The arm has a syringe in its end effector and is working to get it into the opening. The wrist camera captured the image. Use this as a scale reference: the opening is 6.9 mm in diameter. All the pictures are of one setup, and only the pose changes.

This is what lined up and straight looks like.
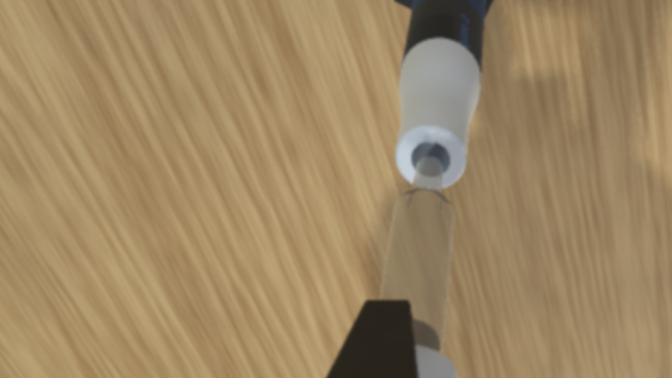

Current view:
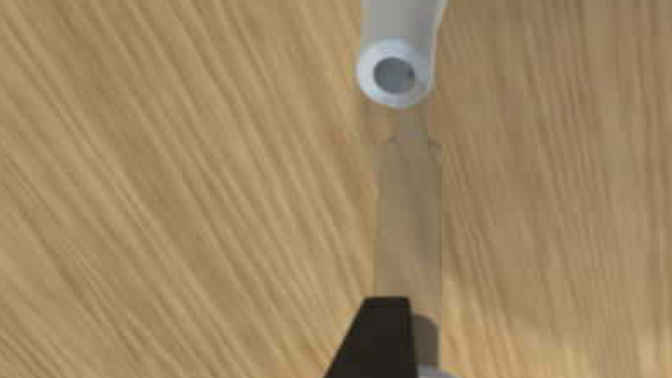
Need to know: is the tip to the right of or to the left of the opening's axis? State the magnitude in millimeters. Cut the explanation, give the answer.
3.2 mm right
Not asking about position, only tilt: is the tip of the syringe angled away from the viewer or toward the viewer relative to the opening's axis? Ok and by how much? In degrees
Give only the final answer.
7 degrees toward
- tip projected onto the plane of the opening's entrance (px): (414, 79)

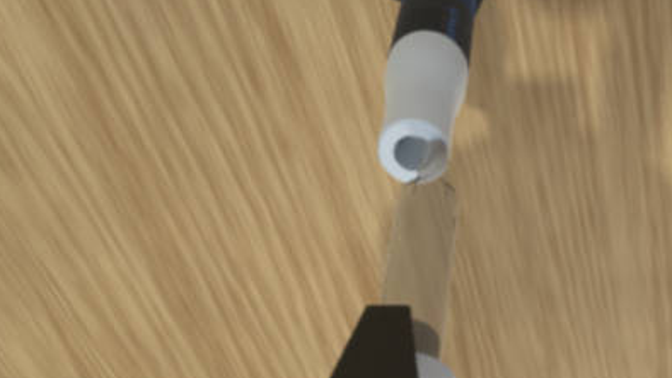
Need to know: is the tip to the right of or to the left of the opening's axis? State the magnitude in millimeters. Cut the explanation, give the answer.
3.7 mm right
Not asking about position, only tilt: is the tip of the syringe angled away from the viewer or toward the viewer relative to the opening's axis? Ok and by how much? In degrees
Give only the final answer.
4 degrees toward
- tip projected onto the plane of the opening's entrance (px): (436, 149)

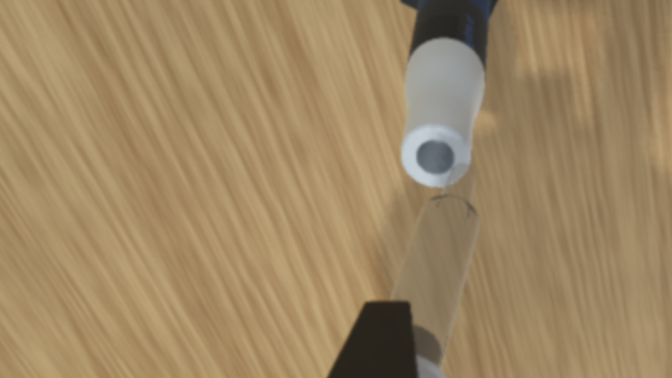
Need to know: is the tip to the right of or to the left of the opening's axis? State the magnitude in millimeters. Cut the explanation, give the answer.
5.2 mm right
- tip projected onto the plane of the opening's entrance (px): (465, 155)

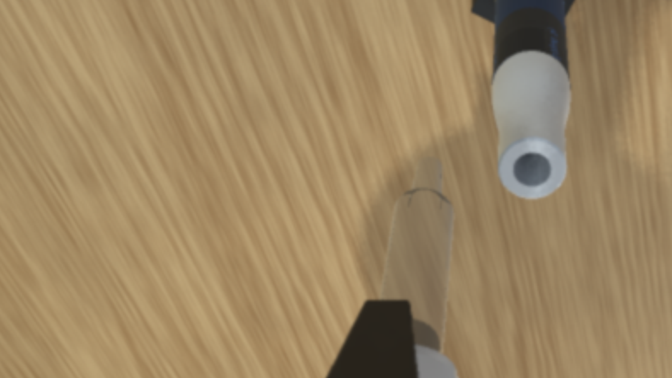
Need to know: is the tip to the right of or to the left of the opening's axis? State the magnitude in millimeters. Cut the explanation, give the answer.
17.9 mm left
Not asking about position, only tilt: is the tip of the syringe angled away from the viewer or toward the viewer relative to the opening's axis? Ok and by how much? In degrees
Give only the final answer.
0 degrees
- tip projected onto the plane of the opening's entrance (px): (432, 147)

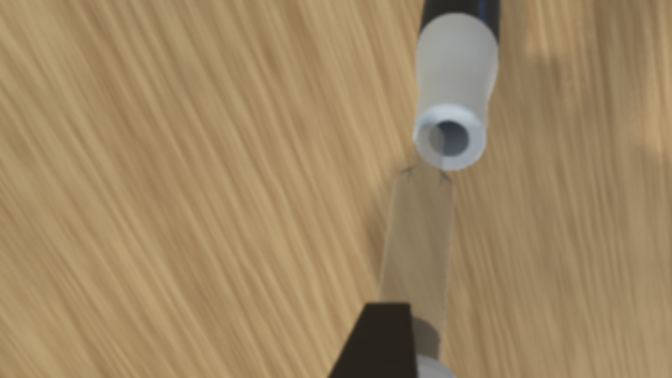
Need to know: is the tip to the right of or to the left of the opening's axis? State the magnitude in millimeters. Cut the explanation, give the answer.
3.3 mm left
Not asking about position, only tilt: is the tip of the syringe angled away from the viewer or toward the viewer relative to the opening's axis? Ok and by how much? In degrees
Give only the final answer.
6 degrees toward
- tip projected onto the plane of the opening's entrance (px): (430, 130)

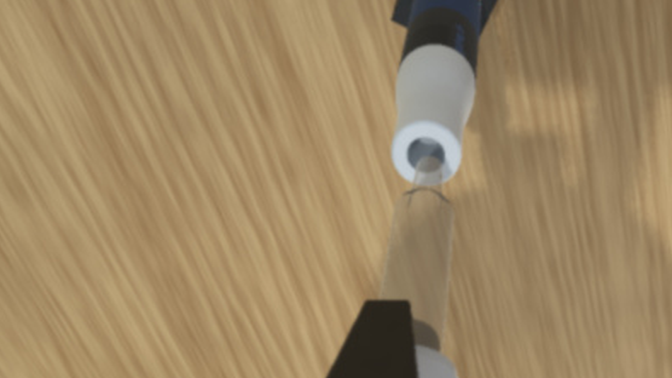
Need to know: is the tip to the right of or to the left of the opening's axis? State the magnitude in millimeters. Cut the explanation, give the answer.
0.9 mm right
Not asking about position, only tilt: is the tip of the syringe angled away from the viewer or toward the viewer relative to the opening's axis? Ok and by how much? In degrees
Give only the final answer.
3 degrees toward
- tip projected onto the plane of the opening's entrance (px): (431, 152)

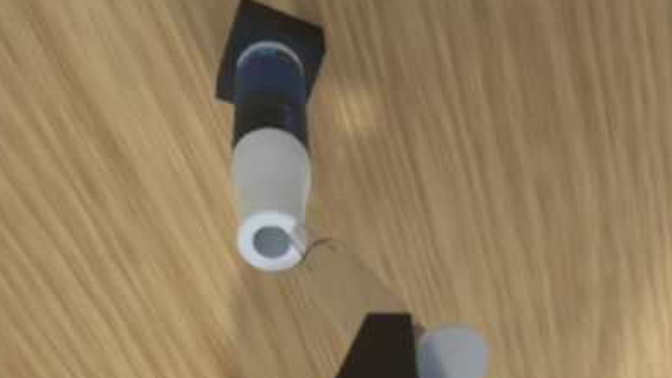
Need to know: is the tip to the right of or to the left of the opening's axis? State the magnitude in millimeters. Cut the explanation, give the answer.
5.1 mm right
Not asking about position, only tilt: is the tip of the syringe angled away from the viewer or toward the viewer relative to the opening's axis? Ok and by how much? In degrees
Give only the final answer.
9 degrees away
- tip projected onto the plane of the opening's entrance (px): (300, 221)
